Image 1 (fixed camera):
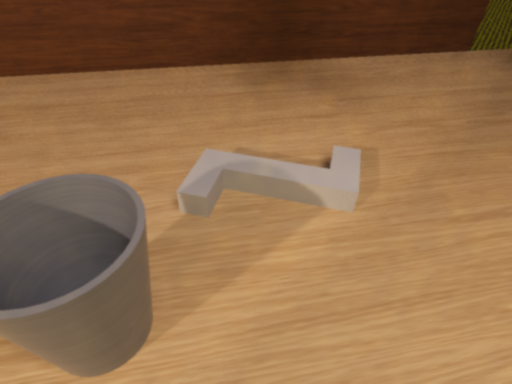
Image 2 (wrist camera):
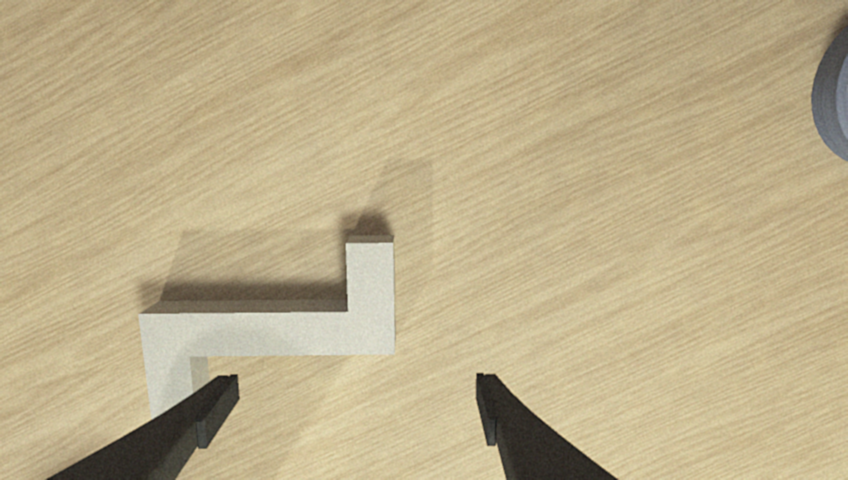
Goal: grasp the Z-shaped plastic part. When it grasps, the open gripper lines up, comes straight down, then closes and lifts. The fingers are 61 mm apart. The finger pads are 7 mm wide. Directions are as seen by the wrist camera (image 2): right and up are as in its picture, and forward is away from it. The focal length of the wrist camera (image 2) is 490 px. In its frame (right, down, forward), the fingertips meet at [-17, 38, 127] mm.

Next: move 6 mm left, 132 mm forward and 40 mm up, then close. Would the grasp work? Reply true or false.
false

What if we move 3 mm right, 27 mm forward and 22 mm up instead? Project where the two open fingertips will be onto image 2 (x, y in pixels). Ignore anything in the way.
[281, 289] and [475, 289]

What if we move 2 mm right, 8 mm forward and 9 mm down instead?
[258, 412] and [480, 410]

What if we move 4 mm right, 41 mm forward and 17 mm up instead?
[296, 300] and [474, 299]
